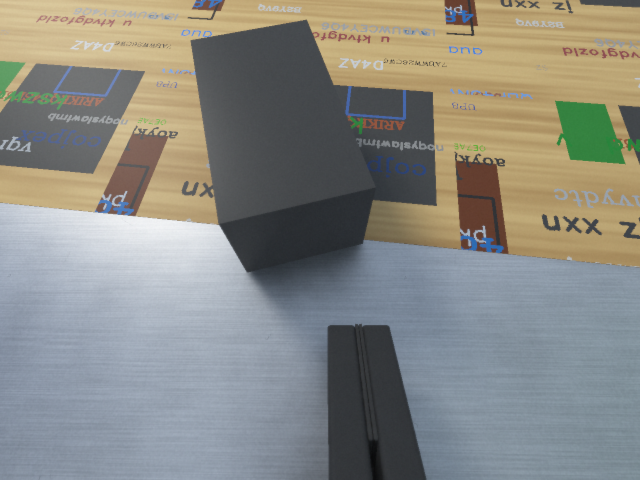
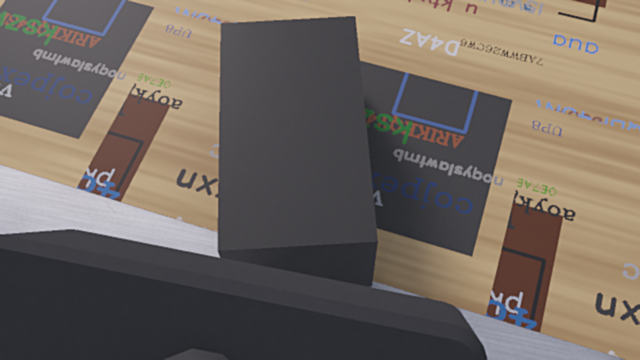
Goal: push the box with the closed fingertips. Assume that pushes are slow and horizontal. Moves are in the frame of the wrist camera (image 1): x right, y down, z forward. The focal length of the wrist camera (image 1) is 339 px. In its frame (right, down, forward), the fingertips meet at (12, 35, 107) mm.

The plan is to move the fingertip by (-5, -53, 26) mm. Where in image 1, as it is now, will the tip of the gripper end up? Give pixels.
(336, 196)

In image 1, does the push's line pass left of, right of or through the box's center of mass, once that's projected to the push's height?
Right of it

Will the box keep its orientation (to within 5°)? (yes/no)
no

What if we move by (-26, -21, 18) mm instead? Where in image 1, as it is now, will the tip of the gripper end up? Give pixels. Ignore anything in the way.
(282, 278)
